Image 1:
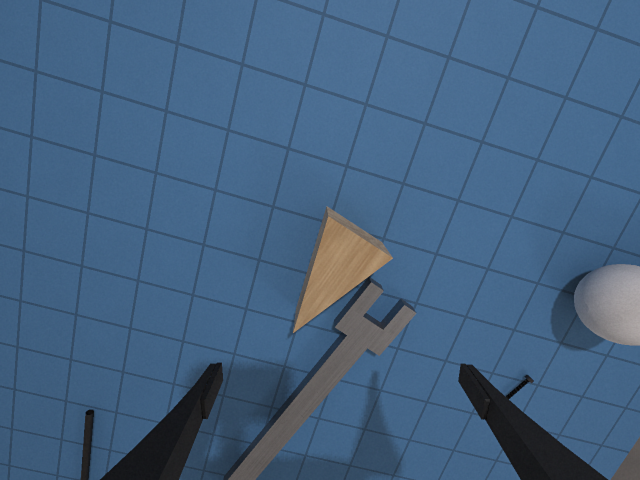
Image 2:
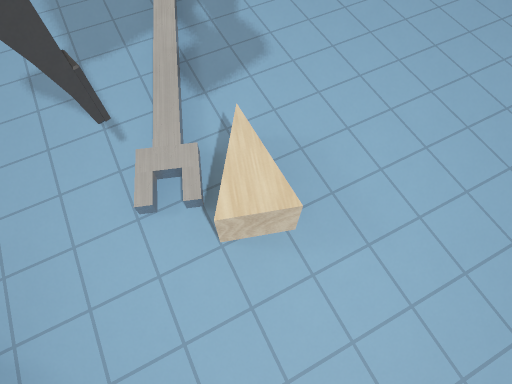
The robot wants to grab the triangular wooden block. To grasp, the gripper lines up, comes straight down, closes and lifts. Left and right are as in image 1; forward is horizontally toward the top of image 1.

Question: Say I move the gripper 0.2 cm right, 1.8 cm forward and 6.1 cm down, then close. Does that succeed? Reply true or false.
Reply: false

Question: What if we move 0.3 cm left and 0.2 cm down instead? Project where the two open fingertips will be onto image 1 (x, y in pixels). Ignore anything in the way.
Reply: (215, 366) and (447, 367)

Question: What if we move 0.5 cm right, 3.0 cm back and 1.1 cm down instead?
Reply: (246, 415) and (452, 415)

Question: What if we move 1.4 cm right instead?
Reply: (260, 370) and (495, 371)
